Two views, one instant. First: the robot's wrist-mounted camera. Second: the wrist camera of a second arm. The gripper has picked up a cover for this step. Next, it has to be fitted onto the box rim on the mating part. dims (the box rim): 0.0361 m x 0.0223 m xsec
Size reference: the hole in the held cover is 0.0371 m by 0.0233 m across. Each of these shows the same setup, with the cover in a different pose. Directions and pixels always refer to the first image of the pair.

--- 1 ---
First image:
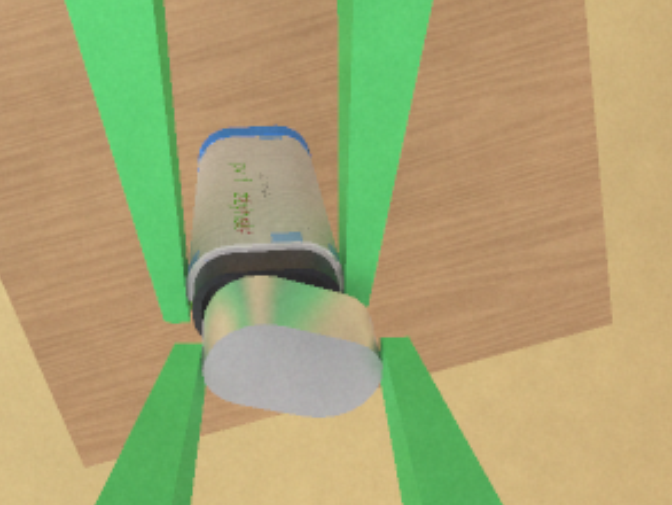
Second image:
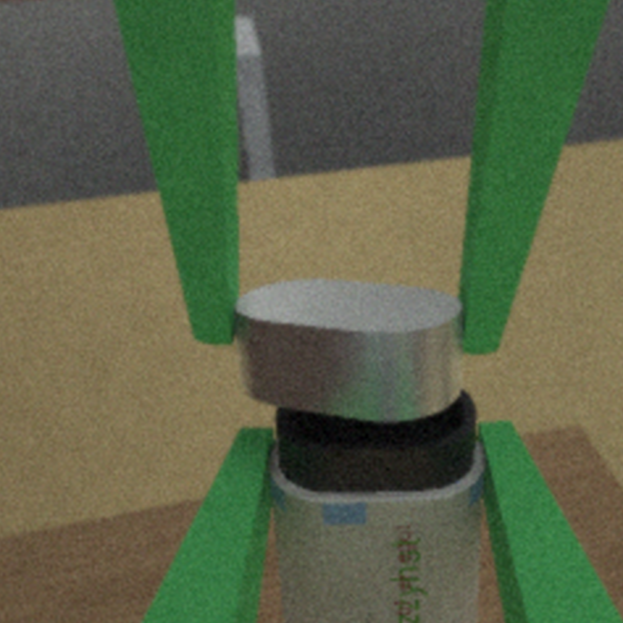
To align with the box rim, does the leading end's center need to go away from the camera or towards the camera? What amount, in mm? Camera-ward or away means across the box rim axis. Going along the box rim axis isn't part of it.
Towards, 0.5 mm
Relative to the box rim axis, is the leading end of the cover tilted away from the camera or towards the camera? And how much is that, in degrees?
Towards, 10°
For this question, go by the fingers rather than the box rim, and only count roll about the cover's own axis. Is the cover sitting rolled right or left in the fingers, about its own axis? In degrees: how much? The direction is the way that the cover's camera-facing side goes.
Right, 24°
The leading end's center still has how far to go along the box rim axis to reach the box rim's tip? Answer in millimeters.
5.7 mm

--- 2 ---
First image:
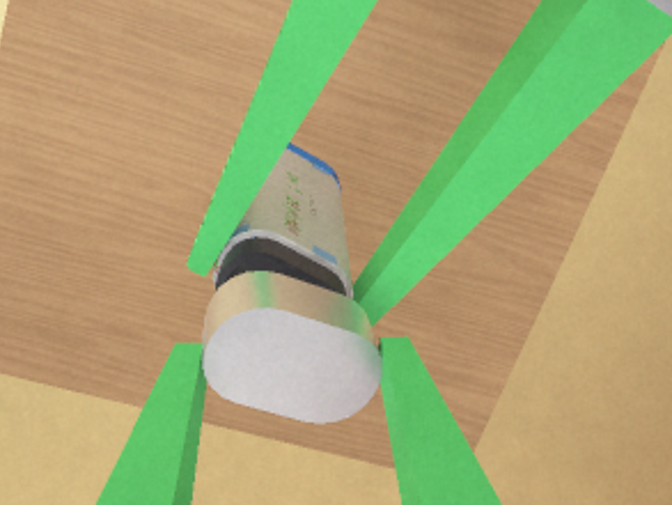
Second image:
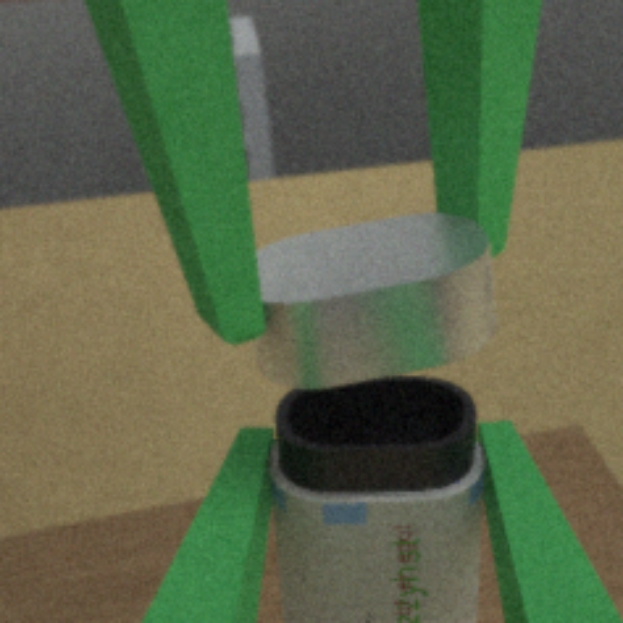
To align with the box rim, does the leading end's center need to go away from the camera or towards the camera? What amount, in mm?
Away, 4.3 mm
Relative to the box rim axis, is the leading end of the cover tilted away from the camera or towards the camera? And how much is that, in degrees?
Towards, 3°
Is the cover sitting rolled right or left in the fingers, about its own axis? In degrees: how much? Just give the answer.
Right, 25°
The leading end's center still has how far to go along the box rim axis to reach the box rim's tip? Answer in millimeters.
18.1 mm

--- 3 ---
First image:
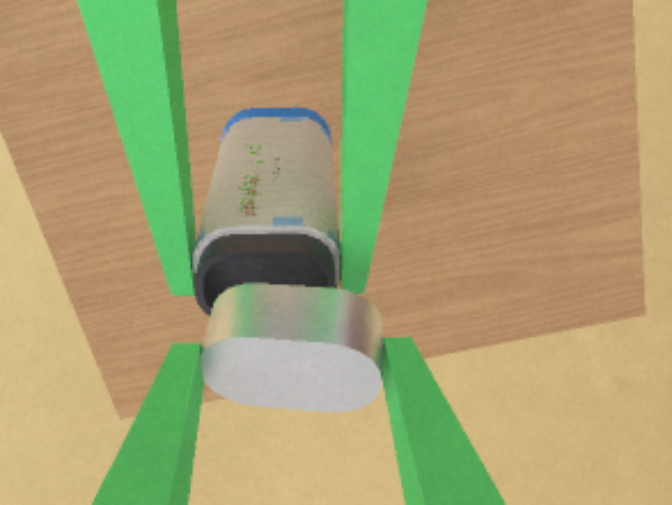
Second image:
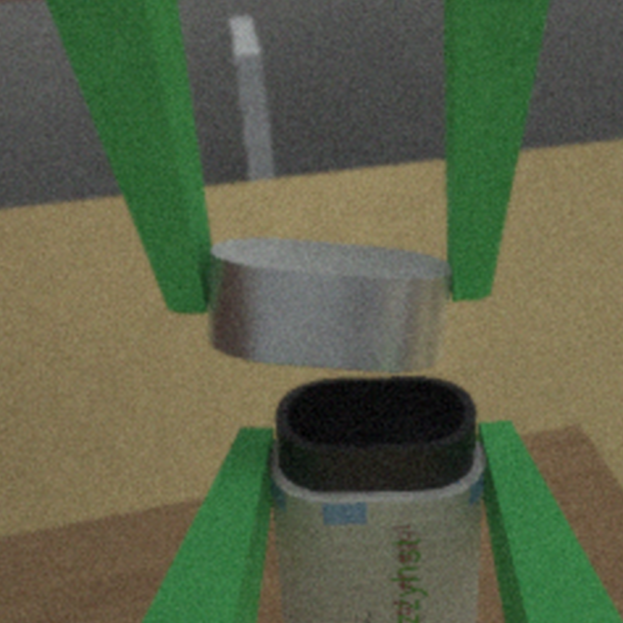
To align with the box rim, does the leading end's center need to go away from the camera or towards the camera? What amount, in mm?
Away, 2.4 mm
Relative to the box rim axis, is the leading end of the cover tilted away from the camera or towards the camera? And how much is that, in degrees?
Towards, 13°
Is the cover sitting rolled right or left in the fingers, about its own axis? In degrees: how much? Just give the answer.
Left, 1°
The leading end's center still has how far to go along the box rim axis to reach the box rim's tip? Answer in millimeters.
15.2 mm

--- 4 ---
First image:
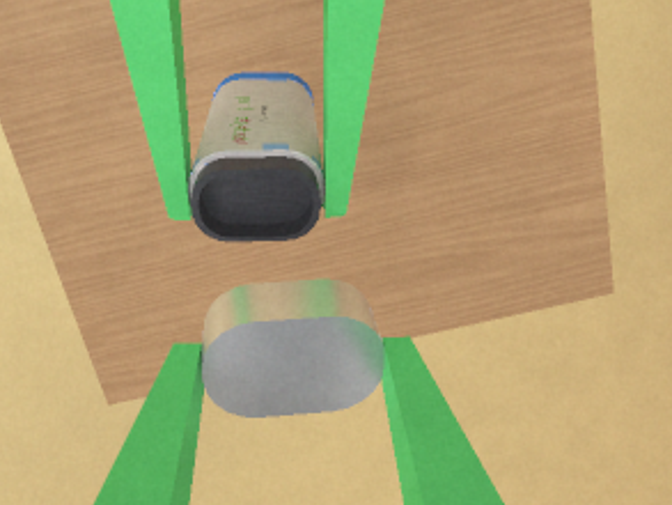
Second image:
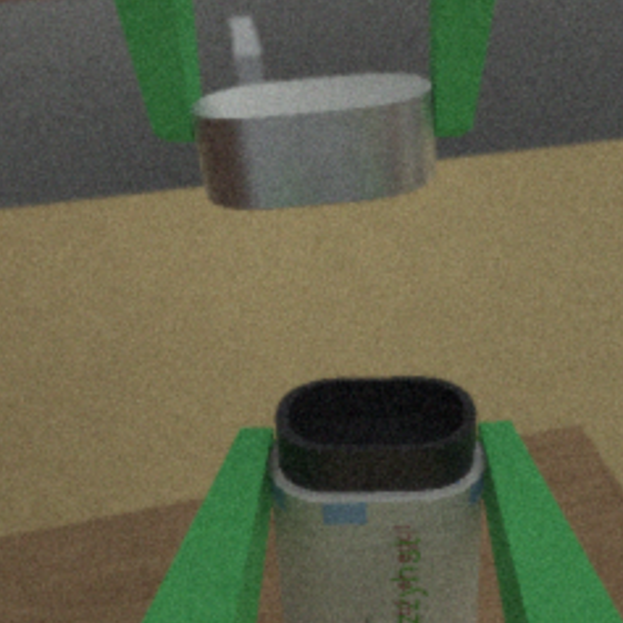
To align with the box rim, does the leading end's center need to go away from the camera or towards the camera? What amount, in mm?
Towards, 12.4 mm
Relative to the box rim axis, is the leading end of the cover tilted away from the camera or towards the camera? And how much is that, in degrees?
0°
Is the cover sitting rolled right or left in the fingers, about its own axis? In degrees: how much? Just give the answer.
0°
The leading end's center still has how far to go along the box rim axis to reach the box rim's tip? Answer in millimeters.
39.2 mm

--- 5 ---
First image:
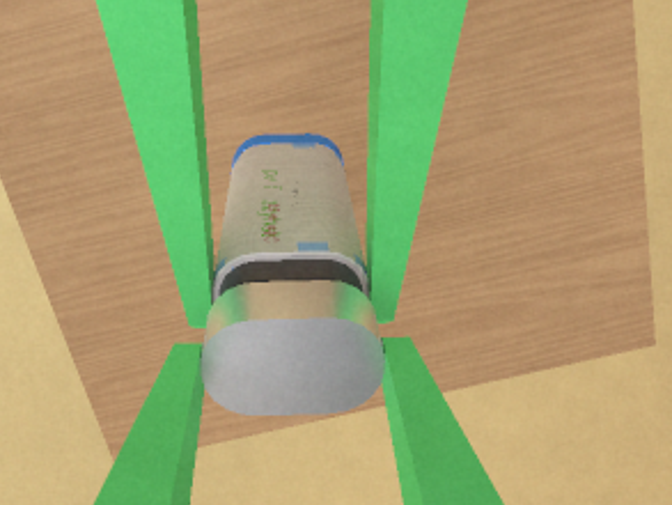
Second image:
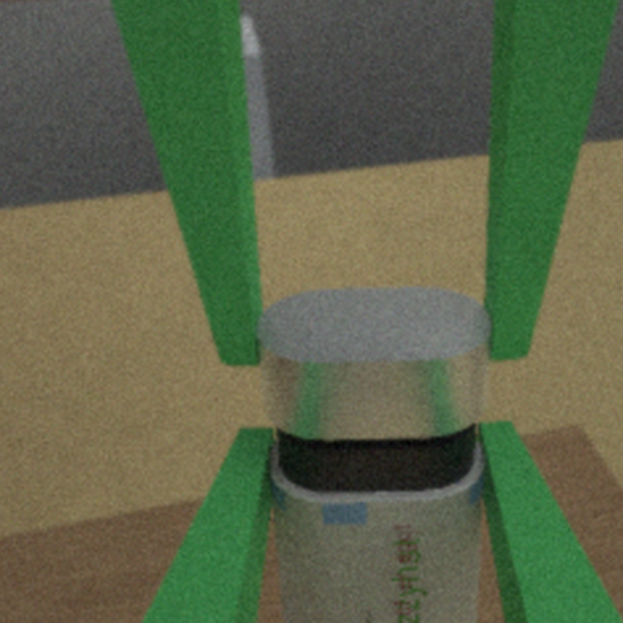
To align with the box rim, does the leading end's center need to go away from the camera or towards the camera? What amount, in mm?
0.0 mm
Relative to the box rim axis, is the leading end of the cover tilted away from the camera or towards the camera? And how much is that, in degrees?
0°
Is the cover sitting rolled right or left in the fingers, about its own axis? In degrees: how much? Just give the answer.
0°
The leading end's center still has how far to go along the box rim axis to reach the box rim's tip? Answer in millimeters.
3.3 mm

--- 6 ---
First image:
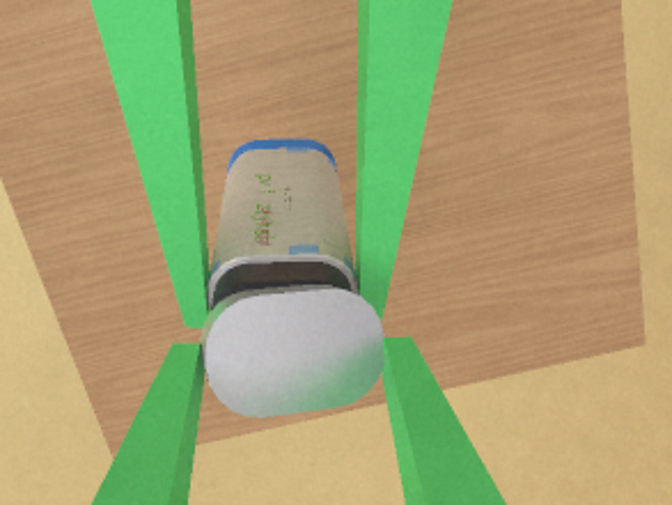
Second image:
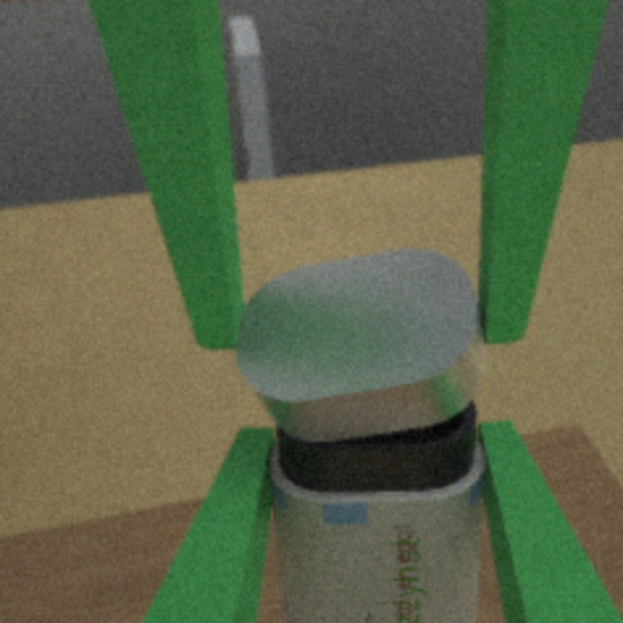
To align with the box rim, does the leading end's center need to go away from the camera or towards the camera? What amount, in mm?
Away, 0.1 mm
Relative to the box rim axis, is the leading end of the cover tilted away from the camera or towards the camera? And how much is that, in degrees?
Away, 28°
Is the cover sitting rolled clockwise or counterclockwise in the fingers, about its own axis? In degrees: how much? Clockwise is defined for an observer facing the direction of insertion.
Counterclockwise, 3°
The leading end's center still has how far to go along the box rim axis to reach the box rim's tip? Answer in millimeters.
9.3 mm
